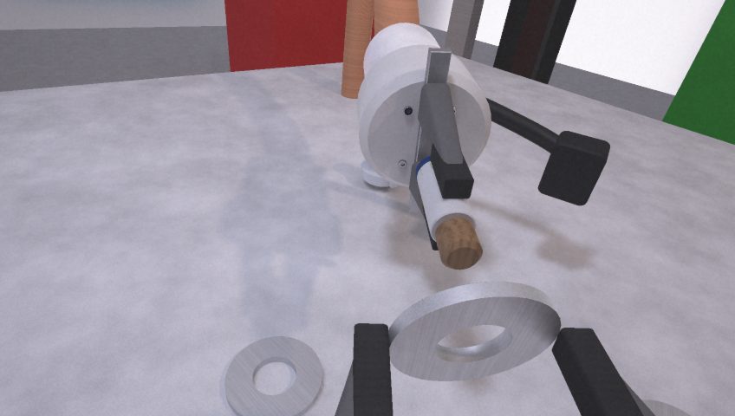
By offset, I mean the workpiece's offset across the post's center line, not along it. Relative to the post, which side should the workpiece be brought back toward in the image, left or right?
Right
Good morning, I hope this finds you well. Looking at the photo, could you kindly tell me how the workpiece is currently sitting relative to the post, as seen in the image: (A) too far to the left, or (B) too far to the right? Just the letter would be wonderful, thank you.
A
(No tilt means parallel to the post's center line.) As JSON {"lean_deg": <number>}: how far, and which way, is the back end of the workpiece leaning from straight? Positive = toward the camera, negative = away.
{"lean_deg": -6.1}
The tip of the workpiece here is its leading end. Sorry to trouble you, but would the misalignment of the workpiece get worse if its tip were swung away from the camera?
No
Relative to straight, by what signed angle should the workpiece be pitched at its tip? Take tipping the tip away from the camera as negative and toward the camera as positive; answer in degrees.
-6.1°
